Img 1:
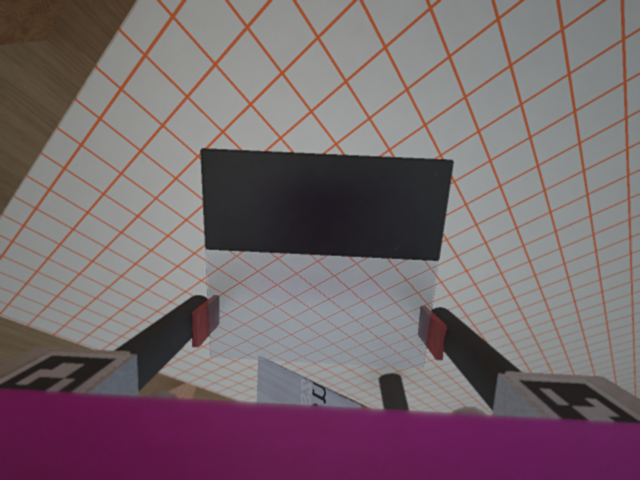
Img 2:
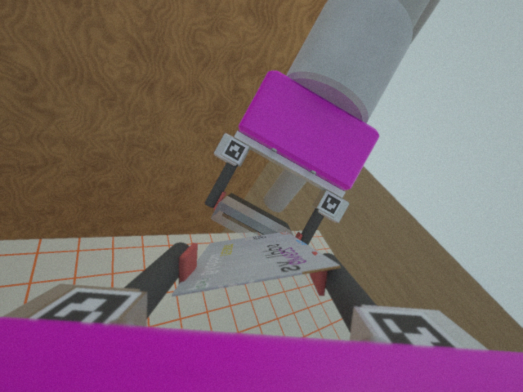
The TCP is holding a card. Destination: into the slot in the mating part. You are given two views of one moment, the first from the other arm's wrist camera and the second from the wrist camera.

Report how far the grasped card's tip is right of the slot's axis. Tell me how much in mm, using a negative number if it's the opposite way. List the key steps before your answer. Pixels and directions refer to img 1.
Tip at [307, 378], slot at [317, 347]
Gap along the axis ≈ 14.4 mm
Pushed straight in, it lands at [309, 343]
Its miss has a component of 8.1 px left
Scale that way ≈ 2.85 px/mm
Offset = 8.1 / 2.85 = 2.8 mm
So: -2.8
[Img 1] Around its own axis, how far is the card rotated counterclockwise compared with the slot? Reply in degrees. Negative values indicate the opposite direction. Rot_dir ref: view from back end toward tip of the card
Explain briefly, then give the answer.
Across its tip, its midline runs from [261, 356] to [371, 409]
Matched to the slot, that would run from [238, 375] to [377, 382]
So it's rolled about 36° counterclockwise
So: 36
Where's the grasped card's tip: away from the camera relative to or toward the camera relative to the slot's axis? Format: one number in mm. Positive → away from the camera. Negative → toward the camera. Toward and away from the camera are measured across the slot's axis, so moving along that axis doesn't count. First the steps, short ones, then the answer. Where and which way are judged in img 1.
Img 1: tip at [307, 378], slot at [317, 347]
Img 2: tip at [249, 237], slot at [254, 231]
Let g be the gap along the axis, d the offset away from img 1's camera, and s the offset to the right in img 1
s ≈ -2.8 mm
In img 1 it looks 10.7 mm out along the axis: 0.83 g - 0.56 d - 0.01 s = 10.7
In img 2 it looks 4.8 mm out along the axis: 0.28 g + 0.88 d + 0.39 s = 4.8
Solving: g = 14.3 mm, d = 2.1 mm
So: 2.1
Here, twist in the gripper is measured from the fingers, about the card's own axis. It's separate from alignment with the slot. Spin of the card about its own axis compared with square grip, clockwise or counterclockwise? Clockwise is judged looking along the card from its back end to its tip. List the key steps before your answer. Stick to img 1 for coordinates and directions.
Across its tip, its midline runs from [261, 356] to [371, 409]
Square in the fingers, that would run from [251, 361] to [377, 400]
So it's rolled about 12° counterclockwise
So: Counterclockwise
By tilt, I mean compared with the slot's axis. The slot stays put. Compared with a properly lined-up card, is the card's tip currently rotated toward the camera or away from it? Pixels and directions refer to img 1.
The tip is rotated 10° away from the camera.
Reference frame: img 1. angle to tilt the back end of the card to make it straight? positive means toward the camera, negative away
-10°
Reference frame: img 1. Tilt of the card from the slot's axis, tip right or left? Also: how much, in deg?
0 degrees
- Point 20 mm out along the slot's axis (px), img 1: [314, 396]
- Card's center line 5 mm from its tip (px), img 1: [307, 392]
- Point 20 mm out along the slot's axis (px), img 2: [253, 239]
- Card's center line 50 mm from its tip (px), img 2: [252, 254]
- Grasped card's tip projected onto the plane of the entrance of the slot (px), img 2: [250, 231]
